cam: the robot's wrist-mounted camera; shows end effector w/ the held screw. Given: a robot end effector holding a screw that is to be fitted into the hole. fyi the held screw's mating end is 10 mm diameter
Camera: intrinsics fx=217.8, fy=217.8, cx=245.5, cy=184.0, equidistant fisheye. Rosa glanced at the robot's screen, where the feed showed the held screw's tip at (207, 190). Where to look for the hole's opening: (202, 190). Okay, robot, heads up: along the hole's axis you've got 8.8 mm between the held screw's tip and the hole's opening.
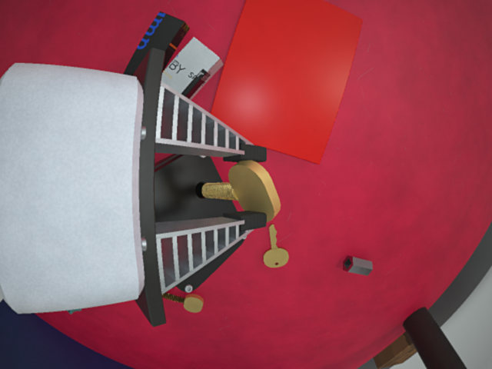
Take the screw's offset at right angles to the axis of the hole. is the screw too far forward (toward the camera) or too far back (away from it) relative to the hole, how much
too far forward, 1.3 mm
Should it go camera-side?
No.
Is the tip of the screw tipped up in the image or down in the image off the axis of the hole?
Up
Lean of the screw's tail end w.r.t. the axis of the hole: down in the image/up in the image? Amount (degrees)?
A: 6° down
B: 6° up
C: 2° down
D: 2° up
C
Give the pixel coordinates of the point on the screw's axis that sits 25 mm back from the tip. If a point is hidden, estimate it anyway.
(232, 191)
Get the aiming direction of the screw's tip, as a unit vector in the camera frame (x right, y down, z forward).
[-0.69, 0.00, 0.73]
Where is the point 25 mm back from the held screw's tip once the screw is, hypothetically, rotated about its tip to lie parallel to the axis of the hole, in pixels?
(232, 189)
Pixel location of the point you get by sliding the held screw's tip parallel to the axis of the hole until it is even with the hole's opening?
(200, 190)
